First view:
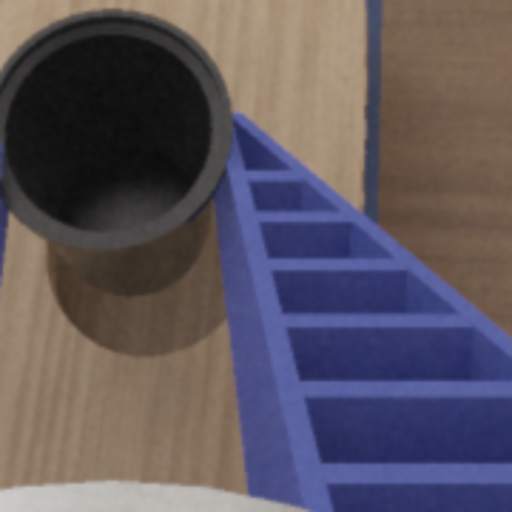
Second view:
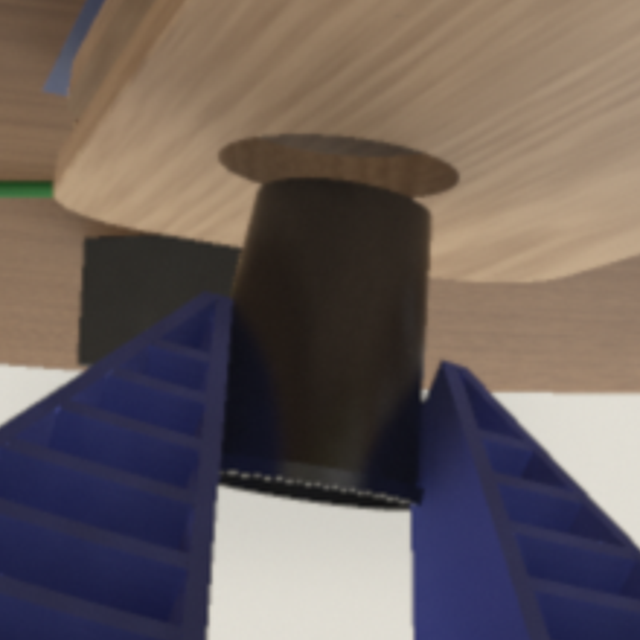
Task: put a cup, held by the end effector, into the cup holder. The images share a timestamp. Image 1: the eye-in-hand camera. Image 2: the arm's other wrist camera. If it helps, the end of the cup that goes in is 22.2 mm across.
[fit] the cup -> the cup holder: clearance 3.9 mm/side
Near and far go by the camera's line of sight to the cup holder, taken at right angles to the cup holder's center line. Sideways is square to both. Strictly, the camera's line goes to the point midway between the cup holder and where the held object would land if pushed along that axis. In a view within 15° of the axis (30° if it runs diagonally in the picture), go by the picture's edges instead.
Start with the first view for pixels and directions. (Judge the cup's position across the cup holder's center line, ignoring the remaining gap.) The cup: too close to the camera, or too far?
Too far

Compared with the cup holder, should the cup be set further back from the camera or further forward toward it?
Further forward

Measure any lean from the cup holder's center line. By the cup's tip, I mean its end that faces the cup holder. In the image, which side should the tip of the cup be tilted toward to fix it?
Right

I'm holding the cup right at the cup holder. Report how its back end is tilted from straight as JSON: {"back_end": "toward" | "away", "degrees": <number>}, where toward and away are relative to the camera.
{"back_end": "toward", "degrees": 4}

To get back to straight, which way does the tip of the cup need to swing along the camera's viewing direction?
Toward the camera
